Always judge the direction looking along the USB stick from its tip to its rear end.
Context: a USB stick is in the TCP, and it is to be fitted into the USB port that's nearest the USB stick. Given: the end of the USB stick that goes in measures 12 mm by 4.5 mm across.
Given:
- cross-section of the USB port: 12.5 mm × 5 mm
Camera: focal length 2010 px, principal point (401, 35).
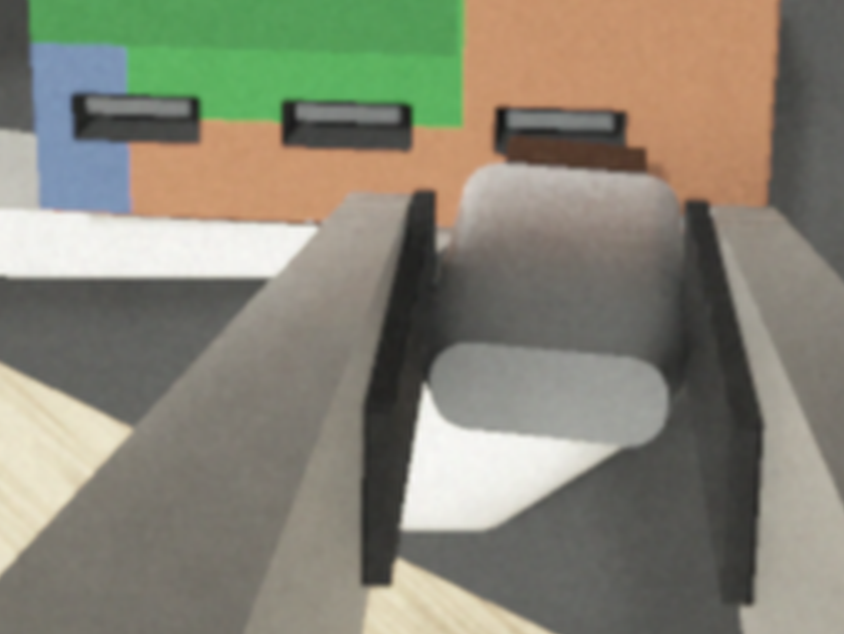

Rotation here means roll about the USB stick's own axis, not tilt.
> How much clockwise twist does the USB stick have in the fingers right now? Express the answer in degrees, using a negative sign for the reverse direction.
-2.1
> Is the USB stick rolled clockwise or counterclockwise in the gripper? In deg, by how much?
counterclockwise, 2.1°
